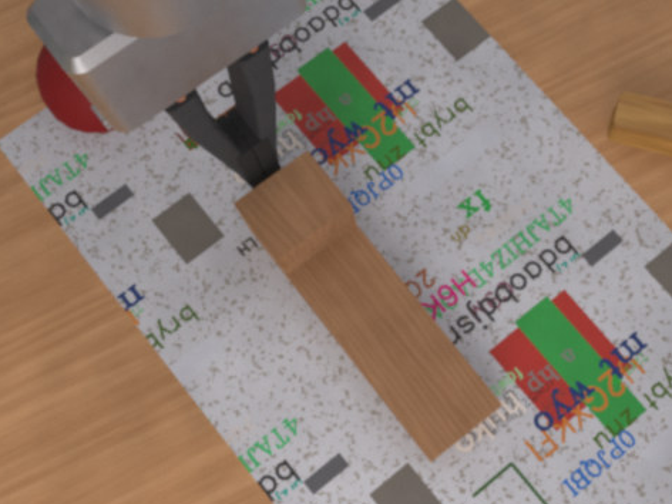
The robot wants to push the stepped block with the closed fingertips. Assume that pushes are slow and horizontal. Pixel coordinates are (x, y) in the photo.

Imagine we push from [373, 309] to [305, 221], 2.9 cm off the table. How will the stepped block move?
It slides along with almost no turn.
